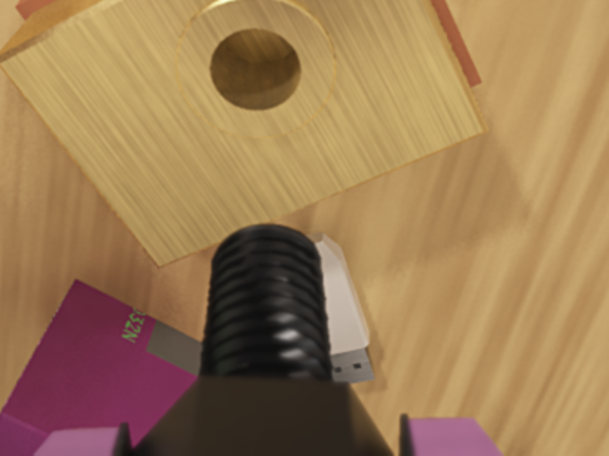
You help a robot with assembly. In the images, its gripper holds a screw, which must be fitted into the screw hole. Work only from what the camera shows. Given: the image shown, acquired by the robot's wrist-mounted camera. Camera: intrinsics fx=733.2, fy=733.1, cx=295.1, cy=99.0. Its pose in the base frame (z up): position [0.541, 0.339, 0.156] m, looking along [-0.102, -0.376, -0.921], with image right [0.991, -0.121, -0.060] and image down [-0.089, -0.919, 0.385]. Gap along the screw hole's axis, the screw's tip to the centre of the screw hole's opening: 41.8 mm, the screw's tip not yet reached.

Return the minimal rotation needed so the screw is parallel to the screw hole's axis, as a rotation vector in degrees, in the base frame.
[-1, -2, 0]
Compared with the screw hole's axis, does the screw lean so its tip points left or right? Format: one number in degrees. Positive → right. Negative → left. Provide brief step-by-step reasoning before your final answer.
Tip at [266, 264]
20 mm back along its center line: [265, 382]
If it were straight, that would be at [259, 380]
The difference has a component of 6.7 px right
At about 8.59 px/mm, that's 6.7 / 8.59 = 0.8 mm
Its tail end leans asin(0.8 / 20) = 2° that way, so its tip points left
Final answer: -2
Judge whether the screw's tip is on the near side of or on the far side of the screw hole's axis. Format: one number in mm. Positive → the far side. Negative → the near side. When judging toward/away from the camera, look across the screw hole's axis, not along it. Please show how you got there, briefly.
Tip at [266, 264], screw hole at [255, 70]
Gap along the axis ≈ 41.8 mm
Pushed straight in, it lands at [276, 117]
Its miss has a component of 44.1 px to the far side
Scale that way ≈ 4.71 px/mm
Offset = 44.1 / 4.71 = 9.4 mm
Final answer: 9.4
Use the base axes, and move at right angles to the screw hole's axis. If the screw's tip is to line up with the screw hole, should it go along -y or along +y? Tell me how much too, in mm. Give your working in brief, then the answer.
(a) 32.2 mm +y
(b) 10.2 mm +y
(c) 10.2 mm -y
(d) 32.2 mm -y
Move right ≈ -4.7 mm, along [0.97, -0.22, -0.06]
Move to the far side ≈ -9.4 mm, along [-0.23, -0.97, -0.09]
y: -4.7 × -0.22 + -9.4 × -0.97 = 10.2 mm
Final answer: b
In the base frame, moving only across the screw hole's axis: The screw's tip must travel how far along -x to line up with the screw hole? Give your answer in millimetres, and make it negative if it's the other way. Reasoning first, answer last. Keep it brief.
Move right ≈ -4.7 mm, along [0.97, -0.22, -0.06]
Move to the far side ≈ -9.4 mm, along [-0.23, -0.97, -0.09]
x: -4.7 × 0.97 + -9.4 × -0.23 = -2.4 mm
Final answer: 2.4
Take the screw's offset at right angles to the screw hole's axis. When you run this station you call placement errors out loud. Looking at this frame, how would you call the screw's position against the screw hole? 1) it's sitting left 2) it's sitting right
2
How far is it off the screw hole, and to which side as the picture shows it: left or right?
4.7 mm to the right
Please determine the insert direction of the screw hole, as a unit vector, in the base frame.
[-0.04, 0.10, -0.99]
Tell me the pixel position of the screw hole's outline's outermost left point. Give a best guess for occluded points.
[209, 66]
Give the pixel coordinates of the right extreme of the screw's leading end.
[318, 267]
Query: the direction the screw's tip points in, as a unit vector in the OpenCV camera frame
[-0.03, -0.49, 0.87]
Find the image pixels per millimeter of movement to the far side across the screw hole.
4.9
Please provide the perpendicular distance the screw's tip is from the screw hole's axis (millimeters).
10.5
